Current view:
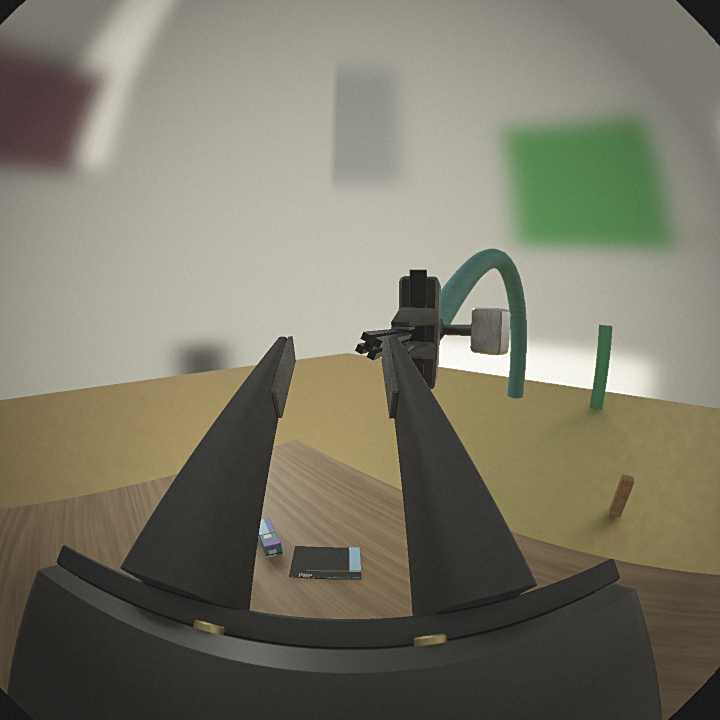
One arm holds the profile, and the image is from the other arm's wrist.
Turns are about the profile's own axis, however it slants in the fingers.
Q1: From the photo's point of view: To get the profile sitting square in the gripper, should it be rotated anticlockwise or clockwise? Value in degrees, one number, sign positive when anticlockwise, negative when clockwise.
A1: 24

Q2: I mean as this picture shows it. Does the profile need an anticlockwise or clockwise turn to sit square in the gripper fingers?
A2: Anticlockwise

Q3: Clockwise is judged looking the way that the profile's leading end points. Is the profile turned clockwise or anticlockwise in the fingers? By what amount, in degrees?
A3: Anticlockwise, 24 deg
